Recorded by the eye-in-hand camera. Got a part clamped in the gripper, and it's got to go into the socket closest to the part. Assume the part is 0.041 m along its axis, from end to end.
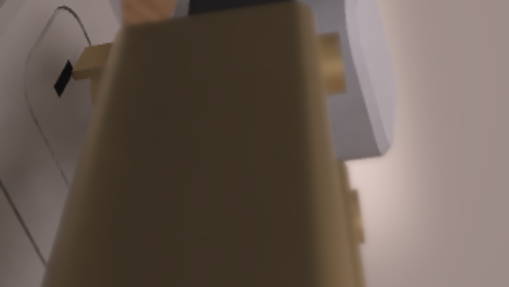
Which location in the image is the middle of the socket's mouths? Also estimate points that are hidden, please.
(81, 115)
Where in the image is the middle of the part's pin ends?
(94, 101)
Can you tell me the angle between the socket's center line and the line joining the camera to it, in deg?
64
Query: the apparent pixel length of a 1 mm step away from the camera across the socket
3.2
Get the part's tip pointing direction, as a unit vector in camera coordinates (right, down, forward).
[-0.94, 0.15, 0.29]
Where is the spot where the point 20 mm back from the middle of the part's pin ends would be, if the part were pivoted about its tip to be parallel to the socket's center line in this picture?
(226, 78)
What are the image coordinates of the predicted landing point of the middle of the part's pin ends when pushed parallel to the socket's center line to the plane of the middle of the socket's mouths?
(86, 102)
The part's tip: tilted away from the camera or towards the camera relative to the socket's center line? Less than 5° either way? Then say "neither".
neither
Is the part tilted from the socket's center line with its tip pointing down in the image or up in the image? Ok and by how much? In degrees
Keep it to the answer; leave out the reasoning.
0°
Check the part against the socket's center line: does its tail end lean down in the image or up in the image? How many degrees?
0°
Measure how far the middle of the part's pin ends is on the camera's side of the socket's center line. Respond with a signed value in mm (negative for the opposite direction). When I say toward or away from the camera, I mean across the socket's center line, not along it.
-2.2
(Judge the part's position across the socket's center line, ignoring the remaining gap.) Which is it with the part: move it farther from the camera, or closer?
Move it closer to the camera, 2.2 mm.
